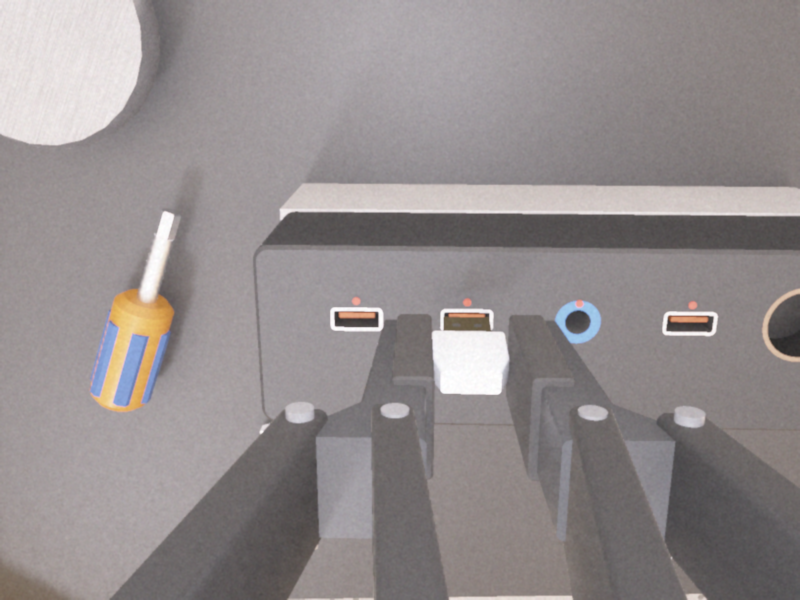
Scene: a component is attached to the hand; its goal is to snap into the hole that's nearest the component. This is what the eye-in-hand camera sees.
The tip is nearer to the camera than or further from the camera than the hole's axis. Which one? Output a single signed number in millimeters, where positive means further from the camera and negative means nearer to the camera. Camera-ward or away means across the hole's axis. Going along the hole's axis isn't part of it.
-2.1
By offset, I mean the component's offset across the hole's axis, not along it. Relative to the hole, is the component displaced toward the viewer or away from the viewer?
Toward the viewer
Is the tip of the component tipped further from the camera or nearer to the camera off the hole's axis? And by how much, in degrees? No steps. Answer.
3° nearer
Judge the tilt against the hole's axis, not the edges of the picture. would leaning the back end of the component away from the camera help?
no
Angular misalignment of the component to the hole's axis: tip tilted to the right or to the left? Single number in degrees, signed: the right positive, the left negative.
1
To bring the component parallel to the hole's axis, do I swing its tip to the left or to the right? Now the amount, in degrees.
1° left
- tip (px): x=466, y=324
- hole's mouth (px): x=466, y=320
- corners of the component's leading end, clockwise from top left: x=443, y=316, x=489, y=316, x=489, y=332, x=442, y=332
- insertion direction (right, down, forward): [0.03, -0.32, 0.95]
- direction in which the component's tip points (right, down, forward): [0.05, -0.37, 0.93]
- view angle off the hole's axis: 20°
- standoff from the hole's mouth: 8.4 mm
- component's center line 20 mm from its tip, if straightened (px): x=470, y=354
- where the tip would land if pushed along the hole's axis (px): x=464, y=313
